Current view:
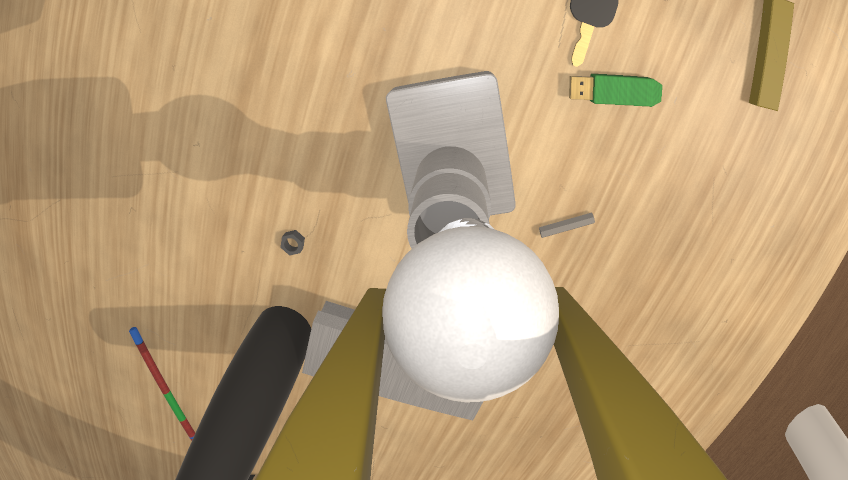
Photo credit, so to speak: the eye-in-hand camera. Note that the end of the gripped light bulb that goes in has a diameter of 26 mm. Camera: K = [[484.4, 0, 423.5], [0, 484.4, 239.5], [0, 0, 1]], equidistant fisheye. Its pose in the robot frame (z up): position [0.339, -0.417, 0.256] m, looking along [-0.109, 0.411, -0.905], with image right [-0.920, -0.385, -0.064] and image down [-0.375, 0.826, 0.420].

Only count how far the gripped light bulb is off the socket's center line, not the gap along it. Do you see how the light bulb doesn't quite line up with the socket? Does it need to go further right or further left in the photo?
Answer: It needs to go further left.
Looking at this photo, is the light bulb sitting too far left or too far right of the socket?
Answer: It's sitting too far right.
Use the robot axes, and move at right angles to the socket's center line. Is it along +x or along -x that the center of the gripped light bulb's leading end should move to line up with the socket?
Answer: +x
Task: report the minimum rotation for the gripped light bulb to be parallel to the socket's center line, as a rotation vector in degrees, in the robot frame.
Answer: [-9, -4, 0]
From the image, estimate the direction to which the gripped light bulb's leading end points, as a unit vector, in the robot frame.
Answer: [-0.07, 0.15, -0.99]
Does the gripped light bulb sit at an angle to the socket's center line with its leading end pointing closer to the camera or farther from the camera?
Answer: farther
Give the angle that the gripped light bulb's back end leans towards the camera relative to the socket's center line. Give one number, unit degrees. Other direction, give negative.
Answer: 9.6
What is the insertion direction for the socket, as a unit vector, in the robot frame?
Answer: [0.00, 0.00, -1.00]
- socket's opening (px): (448, 233)
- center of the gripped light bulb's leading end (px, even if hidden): (467, 251)
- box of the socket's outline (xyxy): [414, 200, 483, 263]
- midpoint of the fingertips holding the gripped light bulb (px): (466, 300)
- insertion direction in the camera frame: [0.06, -0.42, 0.91]
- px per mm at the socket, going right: 2.6
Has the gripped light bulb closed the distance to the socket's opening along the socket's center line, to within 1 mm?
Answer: no
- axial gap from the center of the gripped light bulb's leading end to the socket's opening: 17.4 mm
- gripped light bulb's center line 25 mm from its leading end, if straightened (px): (469, 287)
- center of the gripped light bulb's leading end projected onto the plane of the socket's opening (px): (466, 232)
